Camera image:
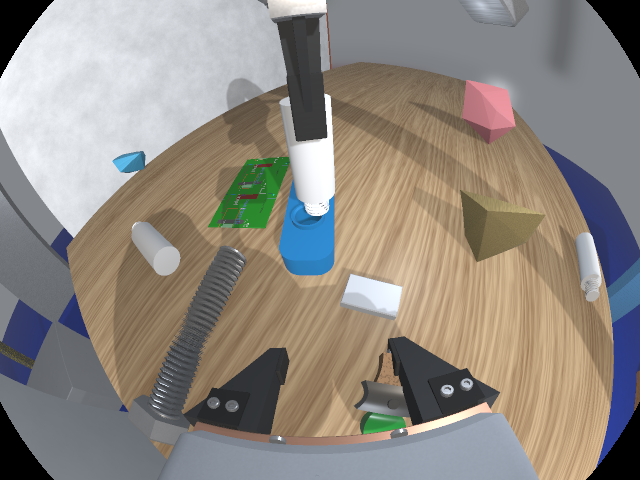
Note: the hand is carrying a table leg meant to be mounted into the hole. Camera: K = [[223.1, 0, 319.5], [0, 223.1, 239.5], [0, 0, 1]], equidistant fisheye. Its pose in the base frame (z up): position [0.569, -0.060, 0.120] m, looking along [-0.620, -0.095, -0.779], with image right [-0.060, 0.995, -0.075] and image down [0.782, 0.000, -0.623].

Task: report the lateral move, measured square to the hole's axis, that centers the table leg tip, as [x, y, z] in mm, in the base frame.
[5.0, -5.9, 0.0]
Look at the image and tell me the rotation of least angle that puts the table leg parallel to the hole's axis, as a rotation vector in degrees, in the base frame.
[0, 0, 0]
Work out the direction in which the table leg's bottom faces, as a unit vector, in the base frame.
[0.00, 0.00, -1.00]
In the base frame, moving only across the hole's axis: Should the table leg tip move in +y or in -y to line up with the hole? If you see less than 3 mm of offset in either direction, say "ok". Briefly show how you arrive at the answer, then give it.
Move right ≈ -6.7 mm, along [-0.18, 0.98, 0.00]
Move away from the camera ≈ -3.9 mm, along [-0.98, -0.18, 0.00]
y: -6.7 × 0.98 + -3.9 × -0.18 = -5.9 mm
Final answer: -y
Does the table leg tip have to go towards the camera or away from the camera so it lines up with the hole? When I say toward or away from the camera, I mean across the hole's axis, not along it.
towards
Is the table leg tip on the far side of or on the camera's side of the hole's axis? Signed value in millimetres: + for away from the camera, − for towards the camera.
3.9
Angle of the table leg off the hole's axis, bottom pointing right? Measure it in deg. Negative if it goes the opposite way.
0
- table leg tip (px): [317, 208]
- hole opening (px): [307, 214]
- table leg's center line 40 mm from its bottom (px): [311, 155]
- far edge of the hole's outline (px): [306, 205]
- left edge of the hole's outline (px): [294, 215]
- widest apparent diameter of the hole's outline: 26 px
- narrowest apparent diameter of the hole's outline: 18 px
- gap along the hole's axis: 0.2 mm
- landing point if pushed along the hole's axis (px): [317, 208]
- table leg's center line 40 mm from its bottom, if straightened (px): [311, 155]
